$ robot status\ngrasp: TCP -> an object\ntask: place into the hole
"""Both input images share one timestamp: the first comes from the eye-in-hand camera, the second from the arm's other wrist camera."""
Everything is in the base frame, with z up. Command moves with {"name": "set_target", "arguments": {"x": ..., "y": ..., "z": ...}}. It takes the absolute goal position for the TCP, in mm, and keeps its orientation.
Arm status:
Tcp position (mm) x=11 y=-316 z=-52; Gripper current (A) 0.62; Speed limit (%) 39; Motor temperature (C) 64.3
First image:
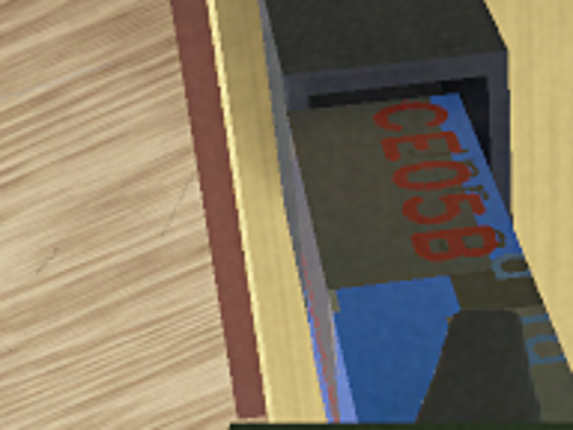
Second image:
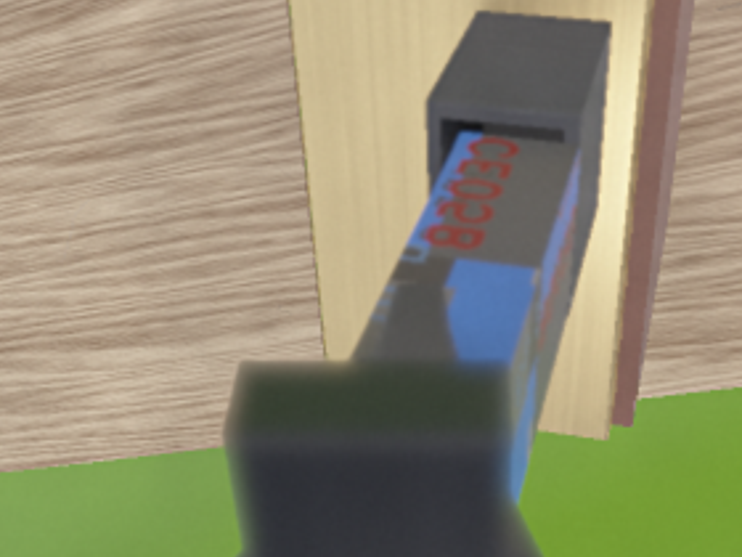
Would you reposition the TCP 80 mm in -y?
{"name": "set_target", "arguments": {"x": 11, "y": -396, "z": -52}}
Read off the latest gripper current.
0.62 A
